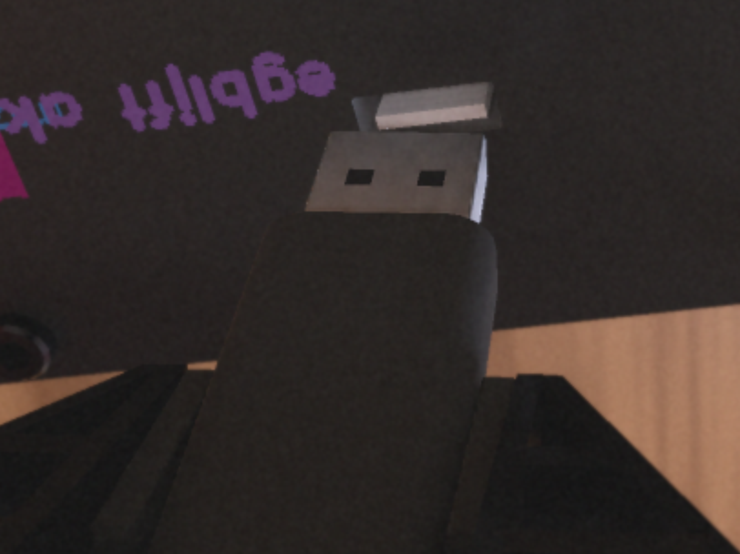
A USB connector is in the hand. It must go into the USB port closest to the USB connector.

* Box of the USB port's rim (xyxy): [350, 81, 503, 144]

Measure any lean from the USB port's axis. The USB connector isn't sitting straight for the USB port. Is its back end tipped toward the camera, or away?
Away

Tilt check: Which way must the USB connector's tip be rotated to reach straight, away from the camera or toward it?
The tip must be rotated 4° away from the camera.

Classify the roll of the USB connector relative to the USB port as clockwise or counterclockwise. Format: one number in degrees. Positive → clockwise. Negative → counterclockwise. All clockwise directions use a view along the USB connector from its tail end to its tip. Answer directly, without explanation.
10

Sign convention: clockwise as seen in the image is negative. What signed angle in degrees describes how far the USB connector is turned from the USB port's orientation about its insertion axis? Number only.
-10

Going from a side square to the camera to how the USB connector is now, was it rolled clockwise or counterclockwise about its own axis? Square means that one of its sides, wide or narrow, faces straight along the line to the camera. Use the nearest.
Counterclockwise
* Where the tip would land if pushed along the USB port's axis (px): [429, 88]
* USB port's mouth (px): [427, 113]
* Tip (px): [409, 153]

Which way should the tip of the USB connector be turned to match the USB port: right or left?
Right

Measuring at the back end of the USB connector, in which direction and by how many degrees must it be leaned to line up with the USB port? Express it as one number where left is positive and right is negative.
+2°
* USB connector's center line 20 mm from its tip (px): [362, 345]
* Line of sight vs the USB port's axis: 34°

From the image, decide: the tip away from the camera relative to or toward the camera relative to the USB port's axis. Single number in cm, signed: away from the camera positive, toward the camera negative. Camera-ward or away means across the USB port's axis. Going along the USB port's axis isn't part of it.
-0.25
